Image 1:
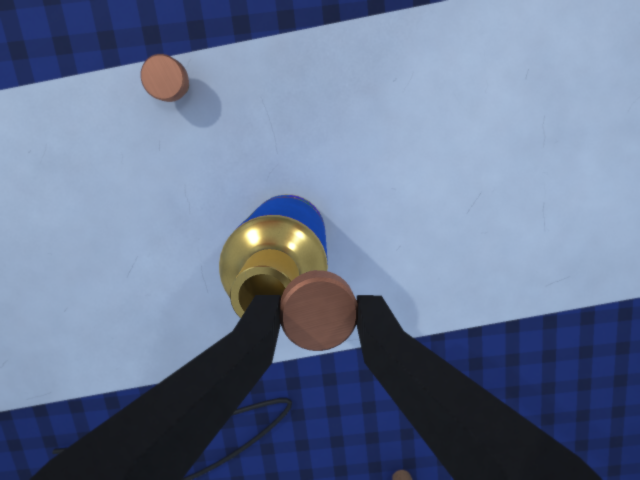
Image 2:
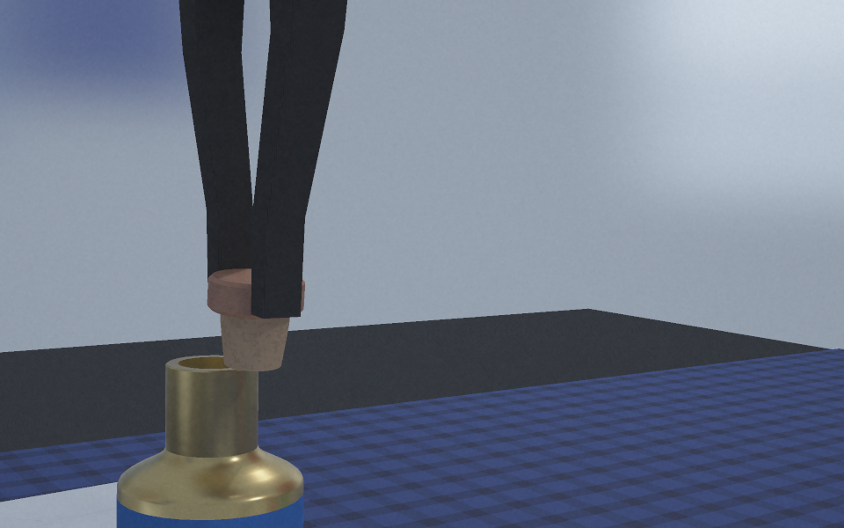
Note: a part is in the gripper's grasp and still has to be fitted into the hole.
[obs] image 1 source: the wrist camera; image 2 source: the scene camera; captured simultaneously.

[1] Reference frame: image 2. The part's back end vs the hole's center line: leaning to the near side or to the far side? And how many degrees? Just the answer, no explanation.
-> Near side, 4°
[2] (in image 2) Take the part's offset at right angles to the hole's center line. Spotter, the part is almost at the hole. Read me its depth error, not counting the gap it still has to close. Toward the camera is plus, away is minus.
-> +17 mm
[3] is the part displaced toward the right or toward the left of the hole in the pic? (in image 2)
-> toward the right
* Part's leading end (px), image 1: (314, 289)
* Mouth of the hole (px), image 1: (262, 297)
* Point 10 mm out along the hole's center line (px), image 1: (258, 308)
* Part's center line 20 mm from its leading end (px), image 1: (318, 311)
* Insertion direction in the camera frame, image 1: [-0.02, -0.21, 0.98]
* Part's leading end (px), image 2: (252, 364)
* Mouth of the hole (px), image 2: (212, 362)
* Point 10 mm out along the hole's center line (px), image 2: (212, 326)
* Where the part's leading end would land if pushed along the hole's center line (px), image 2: (252, 374)
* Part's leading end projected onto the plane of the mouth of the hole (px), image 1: (314, 286)
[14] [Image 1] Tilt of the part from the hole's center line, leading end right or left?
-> Left
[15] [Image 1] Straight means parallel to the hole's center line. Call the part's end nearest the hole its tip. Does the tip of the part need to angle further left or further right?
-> Further right
